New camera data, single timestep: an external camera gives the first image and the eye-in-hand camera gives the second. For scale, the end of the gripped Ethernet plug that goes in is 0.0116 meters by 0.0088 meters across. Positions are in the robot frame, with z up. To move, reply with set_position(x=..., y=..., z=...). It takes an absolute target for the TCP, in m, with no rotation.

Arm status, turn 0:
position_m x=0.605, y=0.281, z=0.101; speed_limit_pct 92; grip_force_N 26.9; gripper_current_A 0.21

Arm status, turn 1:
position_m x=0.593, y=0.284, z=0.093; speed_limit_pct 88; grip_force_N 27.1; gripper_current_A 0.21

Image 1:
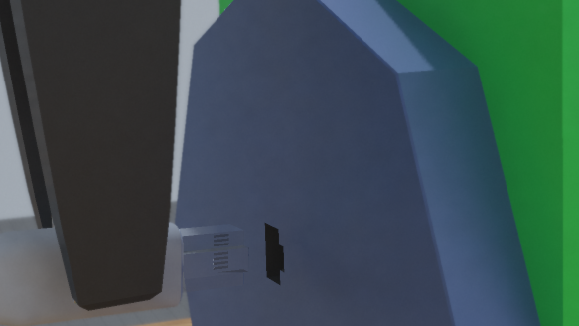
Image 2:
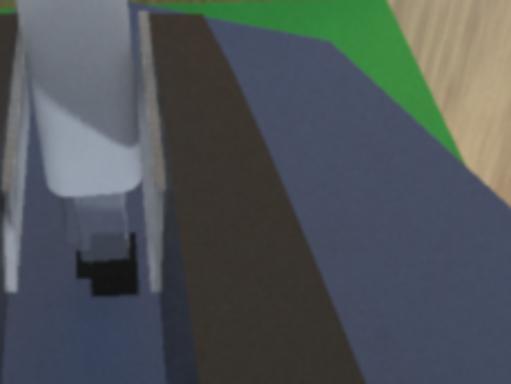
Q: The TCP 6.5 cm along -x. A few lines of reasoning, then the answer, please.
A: Now at x=0.593, y=0.284, z=0.093
Move by x=-0.065, y=0.000, z=0.000
x: 0.593 - 0.065 = 0.528
y: 0.284 + 0.000 = 0.284
z: 0.093 + 0.000 = 0.093
Answer: set_position(x=0.528, y=0.284, z=0.093)
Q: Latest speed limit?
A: 88%
